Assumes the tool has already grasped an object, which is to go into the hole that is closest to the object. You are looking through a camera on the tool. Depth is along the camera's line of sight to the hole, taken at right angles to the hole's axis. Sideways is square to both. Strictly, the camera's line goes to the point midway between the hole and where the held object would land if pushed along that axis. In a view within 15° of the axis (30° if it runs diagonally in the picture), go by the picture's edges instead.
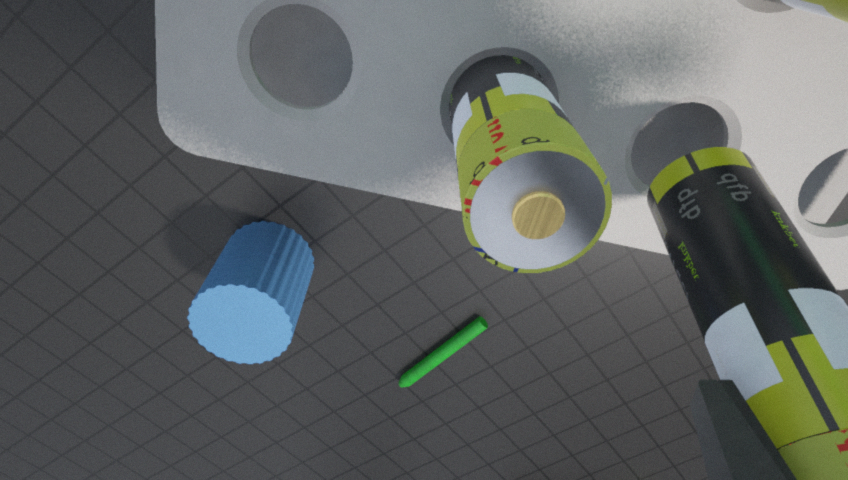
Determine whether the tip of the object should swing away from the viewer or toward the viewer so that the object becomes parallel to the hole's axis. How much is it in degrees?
11° away
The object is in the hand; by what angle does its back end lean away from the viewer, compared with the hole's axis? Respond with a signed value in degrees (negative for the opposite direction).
11
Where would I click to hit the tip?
(699, 186)
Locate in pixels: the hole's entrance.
(682, 151)
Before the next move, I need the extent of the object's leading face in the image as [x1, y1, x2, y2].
[646, 145, 754, 221]
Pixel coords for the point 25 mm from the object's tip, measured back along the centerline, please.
(748, 281)
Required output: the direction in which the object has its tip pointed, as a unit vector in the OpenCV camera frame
[-0.01, -0.74, 0.67]
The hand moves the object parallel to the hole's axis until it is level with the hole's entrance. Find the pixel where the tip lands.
(676, 162)
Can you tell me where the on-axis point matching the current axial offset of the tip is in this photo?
(706, 174)
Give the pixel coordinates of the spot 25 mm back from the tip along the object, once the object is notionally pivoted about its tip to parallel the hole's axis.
(762, 251)
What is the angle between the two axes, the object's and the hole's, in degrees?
16
